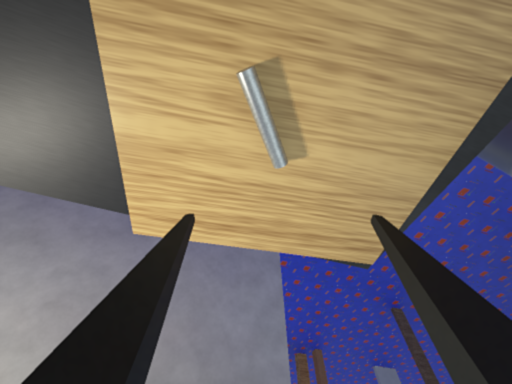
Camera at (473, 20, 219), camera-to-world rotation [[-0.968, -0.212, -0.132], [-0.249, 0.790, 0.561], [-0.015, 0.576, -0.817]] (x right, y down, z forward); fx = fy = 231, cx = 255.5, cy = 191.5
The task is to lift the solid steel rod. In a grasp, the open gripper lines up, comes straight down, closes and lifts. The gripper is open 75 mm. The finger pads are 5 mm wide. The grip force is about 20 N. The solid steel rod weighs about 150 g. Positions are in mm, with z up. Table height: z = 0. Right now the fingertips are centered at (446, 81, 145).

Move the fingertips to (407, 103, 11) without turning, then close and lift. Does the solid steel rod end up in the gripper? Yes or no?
No

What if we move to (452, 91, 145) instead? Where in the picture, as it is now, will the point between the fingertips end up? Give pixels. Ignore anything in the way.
(263, 231)

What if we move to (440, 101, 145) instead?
(281, 250)

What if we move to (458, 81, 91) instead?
(258, 154)

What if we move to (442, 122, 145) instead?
(265, 276)
